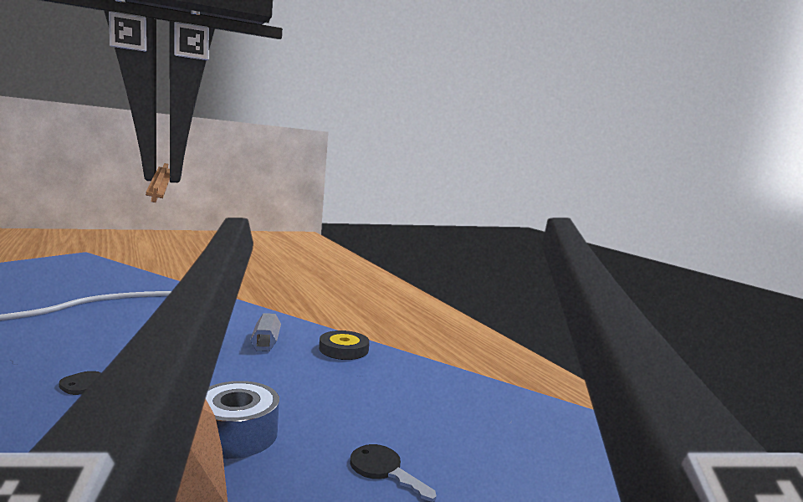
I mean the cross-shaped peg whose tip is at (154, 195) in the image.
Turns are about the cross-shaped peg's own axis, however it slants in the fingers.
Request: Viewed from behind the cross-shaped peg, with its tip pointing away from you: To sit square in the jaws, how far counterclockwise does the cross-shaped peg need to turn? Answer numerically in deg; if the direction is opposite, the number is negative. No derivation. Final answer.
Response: -8
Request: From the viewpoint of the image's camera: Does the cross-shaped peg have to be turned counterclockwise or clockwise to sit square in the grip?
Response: Counterclockwise
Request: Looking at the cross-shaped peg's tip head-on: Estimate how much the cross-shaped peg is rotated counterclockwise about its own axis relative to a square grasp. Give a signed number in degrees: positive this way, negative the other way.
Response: -8
